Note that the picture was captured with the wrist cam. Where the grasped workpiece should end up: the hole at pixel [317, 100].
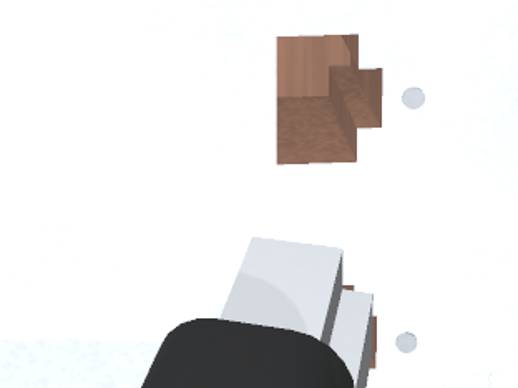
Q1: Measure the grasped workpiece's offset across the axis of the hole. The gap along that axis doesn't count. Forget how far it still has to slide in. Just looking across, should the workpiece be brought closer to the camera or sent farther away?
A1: closer

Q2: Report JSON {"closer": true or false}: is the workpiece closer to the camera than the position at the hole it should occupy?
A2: {"closer": false}

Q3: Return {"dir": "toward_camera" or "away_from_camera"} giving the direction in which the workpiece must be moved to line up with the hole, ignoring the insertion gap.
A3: {"dir": "toward_camera"}

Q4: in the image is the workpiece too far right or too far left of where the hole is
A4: too far left

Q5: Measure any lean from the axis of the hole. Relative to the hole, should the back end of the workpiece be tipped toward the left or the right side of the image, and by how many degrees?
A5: Toward the right side, 17 degrees

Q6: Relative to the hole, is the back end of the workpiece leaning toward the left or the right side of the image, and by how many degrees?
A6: Toward the left side, 17 degrees
